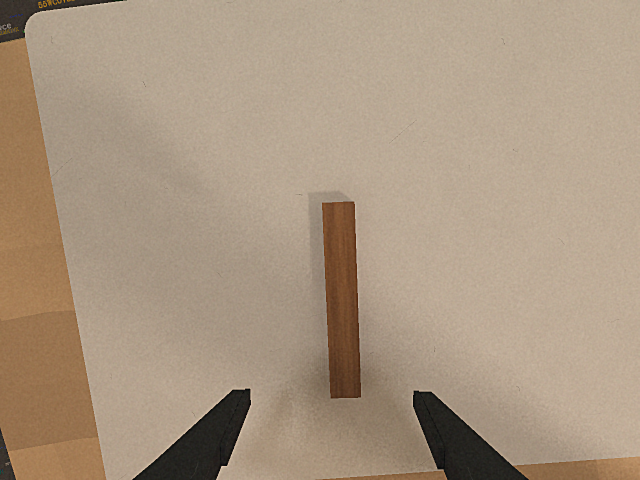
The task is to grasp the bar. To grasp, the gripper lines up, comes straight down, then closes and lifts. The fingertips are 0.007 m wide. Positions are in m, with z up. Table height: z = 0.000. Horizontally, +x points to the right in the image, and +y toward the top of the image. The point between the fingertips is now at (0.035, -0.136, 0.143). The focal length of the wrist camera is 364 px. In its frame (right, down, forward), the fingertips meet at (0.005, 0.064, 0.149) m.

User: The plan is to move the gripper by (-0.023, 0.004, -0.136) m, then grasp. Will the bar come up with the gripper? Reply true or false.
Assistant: false

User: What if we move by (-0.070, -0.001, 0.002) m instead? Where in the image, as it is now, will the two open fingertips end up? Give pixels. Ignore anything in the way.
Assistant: (79, 398) and (239, 400)

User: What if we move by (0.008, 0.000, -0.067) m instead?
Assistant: (288, 335) and (400, 335)

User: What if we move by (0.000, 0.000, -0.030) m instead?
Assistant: (264, 363) and (399, 364)

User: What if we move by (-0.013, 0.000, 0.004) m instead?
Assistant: (215, 400) and (381, 402)

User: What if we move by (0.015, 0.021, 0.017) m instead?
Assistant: (280, 368) and (469, 370)

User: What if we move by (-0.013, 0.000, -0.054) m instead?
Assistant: (248, 343) and (366, 344)

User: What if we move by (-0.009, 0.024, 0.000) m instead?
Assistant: (227, 338) and (392, 339)
